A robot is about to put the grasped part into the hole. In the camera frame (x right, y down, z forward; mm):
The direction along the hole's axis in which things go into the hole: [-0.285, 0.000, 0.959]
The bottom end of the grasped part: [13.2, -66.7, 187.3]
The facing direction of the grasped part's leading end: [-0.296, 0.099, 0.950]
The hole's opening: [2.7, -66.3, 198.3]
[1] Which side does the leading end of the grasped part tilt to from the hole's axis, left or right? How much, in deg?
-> 1° left
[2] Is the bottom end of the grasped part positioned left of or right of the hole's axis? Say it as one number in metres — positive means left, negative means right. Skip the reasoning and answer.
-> -0.0069
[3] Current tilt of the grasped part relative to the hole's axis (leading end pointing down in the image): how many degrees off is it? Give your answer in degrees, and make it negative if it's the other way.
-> 6
